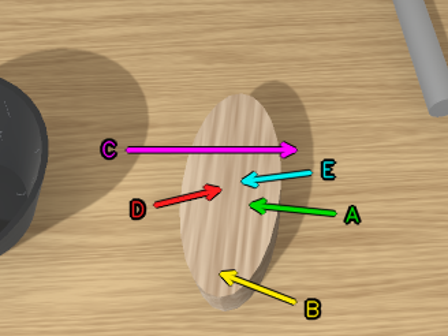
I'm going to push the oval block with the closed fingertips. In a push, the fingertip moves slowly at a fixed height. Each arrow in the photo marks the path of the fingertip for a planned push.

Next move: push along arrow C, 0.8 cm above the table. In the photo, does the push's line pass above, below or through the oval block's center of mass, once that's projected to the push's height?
Above it

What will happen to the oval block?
It slides, and turns clockwise by about 45° (seen from above).
